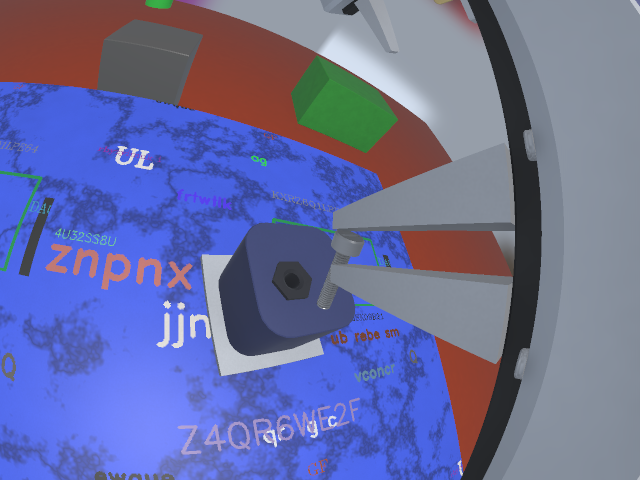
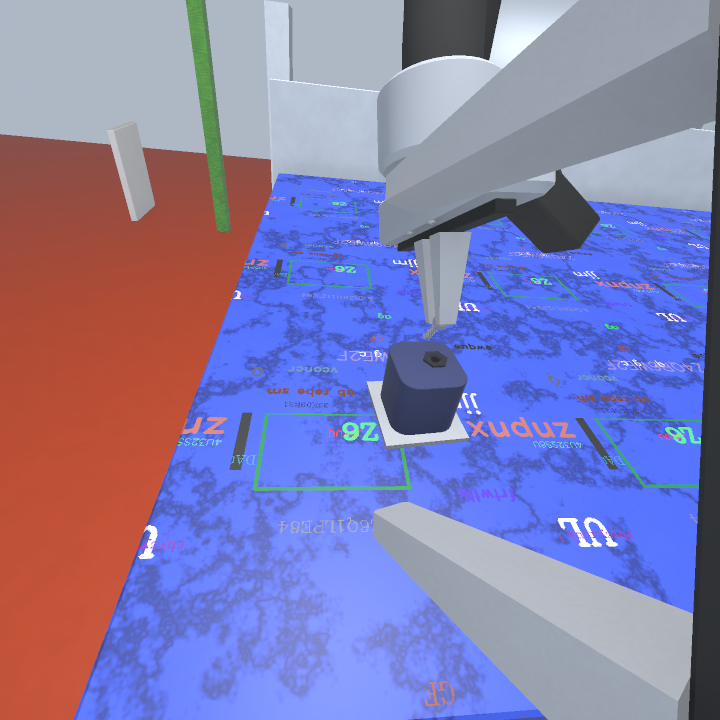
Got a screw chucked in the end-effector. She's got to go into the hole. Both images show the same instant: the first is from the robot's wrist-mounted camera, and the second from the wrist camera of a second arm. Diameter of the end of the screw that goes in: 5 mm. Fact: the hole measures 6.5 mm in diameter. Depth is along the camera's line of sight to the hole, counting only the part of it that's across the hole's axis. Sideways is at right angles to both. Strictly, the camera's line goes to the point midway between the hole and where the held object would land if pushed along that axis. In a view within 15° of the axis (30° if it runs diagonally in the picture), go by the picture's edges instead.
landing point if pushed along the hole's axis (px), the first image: (311, 312)
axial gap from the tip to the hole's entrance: 0.80 cm
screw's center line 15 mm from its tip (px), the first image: (337, 268)
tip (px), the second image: (426, 336)
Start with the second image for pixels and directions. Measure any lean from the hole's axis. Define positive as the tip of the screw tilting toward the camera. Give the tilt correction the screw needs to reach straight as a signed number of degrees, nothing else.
28
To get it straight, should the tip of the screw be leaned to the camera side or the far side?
Lean it 28° to the camera side.
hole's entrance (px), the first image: (293, 279)
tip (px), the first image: (323, 305)
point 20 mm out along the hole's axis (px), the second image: (442, 333)
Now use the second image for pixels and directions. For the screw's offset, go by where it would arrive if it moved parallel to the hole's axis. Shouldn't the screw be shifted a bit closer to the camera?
Yes
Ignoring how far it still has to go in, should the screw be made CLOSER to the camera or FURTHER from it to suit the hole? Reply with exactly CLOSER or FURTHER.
CLOSER
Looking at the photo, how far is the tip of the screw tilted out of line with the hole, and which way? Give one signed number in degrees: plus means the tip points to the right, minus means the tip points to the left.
-15°
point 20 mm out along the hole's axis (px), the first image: (323, 254)
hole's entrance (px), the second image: (435, 358)
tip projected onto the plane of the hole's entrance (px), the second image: (423, 346)
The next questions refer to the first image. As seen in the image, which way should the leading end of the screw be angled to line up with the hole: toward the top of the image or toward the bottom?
top
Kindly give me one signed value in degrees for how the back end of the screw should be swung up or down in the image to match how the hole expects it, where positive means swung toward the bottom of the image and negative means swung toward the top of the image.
+29°
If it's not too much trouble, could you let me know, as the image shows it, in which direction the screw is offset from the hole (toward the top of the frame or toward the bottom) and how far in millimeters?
Toward the bottom of the frame, 13.8 mm
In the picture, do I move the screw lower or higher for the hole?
Move it higher in the picture.
